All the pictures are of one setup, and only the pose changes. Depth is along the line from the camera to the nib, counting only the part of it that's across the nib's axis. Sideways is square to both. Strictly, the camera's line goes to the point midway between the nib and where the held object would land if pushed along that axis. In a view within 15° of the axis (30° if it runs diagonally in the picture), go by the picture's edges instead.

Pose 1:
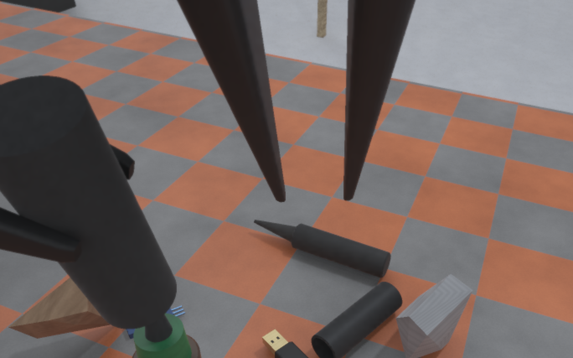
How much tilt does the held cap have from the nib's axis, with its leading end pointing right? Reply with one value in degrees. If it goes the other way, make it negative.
9
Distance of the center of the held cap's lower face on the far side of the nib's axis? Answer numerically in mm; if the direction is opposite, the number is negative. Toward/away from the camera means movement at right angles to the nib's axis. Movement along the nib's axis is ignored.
-1.4
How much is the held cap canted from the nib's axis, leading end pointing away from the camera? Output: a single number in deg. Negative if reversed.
11
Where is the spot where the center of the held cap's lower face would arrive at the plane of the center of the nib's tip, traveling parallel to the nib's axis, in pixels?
[145, 319]

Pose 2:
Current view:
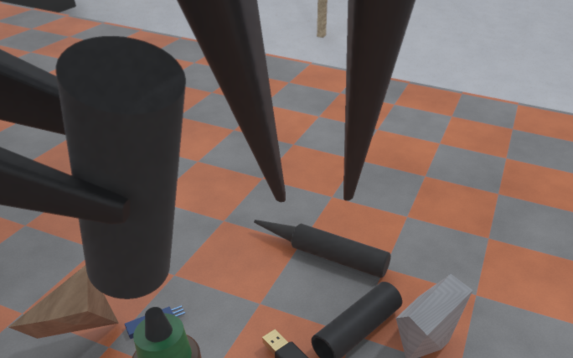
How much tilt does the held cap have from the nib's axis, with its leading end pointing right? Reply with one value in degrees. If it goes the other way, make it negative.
-7
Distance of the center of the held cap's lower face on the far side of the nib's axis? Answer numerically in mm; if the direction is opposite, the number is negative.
2.3
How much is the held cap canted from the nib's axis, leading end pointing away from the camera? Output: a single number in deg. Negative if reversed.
18
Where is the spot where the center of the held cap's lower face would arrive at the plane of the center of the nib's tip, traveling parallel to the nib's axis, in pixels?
[142, 309]

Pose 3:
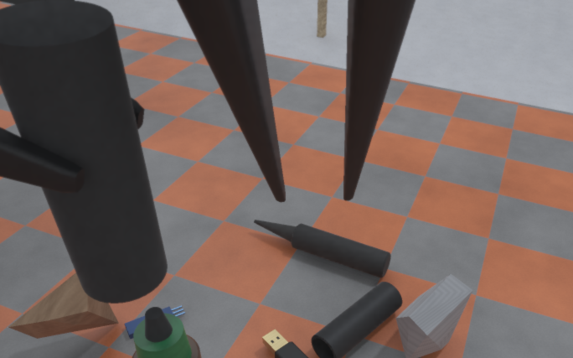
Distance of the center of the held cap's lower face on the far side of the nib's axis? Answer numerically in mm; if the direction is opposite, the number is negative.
-2.9
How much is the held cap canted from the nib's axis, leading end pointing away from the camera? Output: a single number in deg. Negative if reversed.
3
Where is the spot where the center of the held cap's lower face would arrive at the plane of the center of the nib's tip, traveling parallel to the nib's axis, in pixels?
[141, 326]

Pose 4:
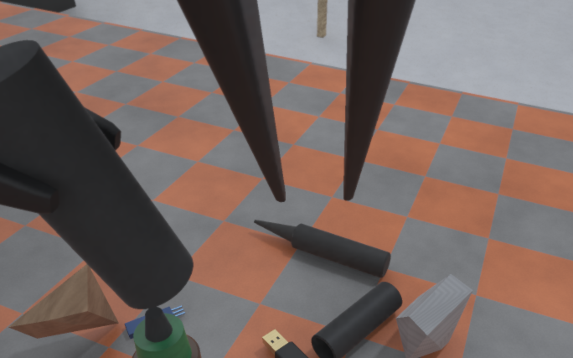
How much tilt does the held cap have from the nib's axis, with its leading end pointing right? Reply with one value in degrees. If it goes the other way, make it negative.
19
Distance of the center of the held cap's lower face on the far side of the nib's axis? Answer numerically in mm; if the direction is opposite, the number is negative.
-1.6
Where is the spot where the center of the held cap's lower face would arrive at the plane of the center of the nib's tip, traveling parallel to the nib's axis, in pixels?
[167, 314]

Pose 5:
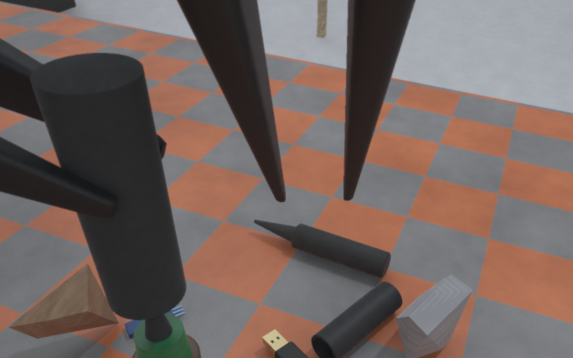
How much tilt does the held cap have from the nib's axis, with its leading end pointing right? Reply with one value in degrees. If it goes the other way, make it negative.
0
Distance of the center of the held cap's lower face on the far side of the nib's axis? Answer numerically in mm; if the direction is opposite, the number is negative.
0.0
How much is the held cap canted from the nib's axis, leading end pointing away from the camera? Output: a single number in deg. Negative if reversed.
0
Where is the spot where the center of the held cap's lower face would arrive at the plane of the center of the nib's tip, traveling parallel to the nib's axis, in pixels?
[153, 313]

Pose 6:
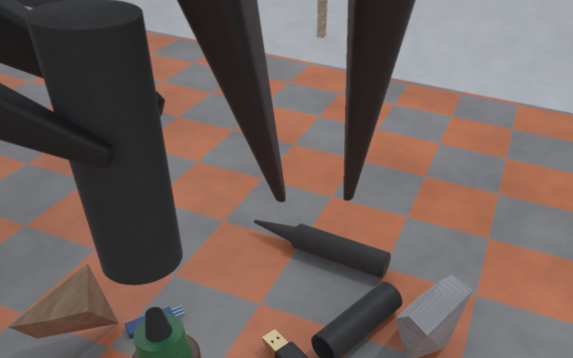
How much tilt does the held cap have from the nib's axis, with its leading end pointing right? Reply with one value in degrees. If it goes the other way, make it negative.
-1
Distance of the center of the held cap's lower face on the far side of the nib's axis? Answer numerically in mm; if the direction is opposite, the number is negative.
2.1
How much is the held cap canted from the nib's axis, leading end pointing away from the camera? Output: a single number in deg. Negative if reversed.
-1
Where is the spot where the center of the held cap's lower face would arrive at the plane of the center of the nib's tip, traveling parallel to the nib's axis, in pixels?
[155, 305]

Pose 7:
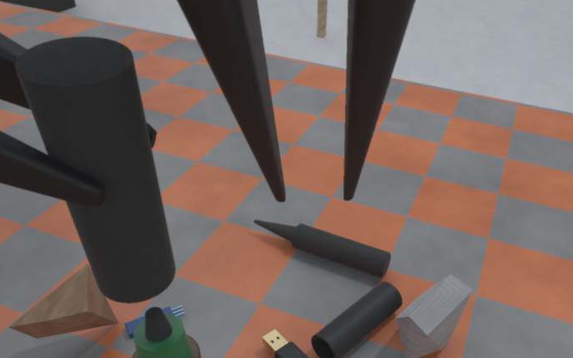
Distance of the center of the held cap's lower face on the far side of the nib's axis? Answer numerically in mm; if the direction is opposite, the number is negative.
4.0
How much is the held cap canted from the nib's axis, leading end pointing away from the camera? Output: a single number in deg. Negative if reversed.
5
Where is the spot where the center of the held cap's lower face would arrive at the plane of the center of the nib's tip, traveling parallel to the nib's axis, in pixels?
[145, 303]

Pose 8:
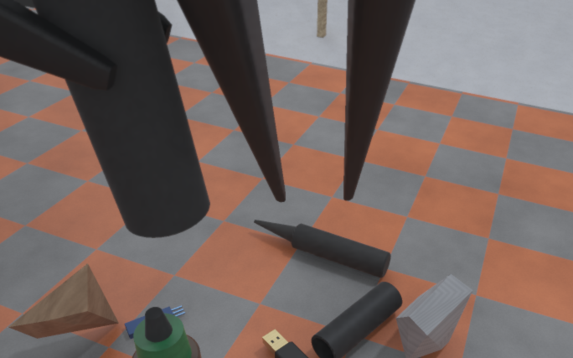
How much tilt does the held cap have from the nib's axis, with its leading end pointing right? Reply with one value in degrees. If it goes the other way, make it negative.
6
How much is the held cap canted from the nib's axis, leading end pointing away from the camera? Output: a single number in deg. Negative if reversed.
-4
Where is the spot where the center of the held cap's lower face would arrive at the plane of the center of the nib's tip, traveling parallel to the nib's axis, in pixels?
[188, 309]
